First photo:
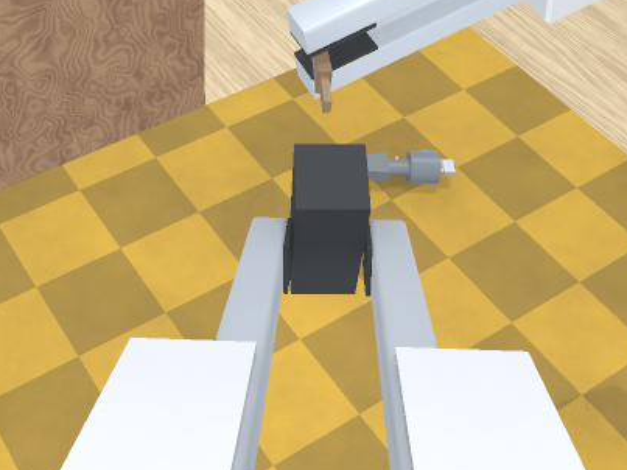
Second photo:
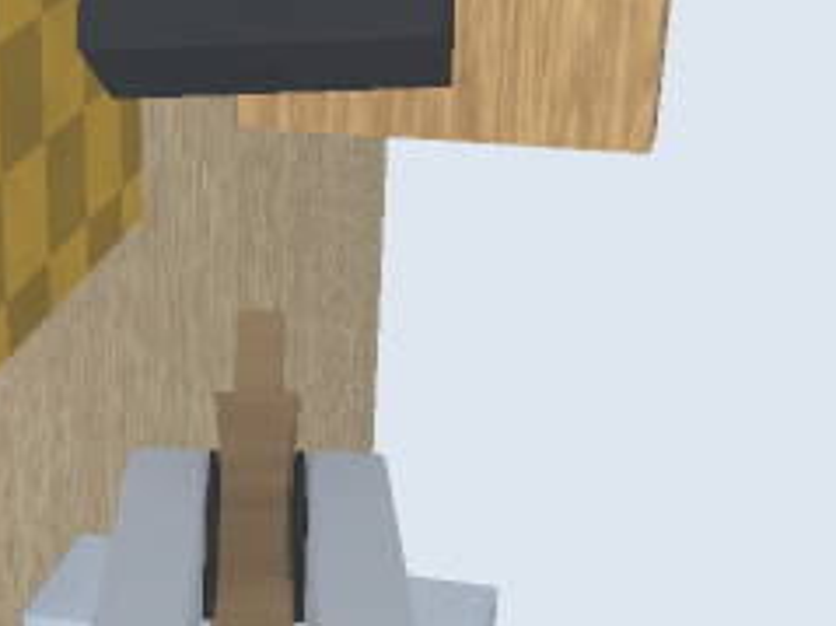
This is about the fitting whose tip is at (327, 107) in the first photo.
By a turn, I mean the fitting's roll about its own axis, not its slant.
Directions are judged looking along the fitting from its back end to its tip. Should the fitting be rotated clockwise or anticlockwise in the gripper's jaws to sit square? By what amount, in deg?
clockwise, 11°
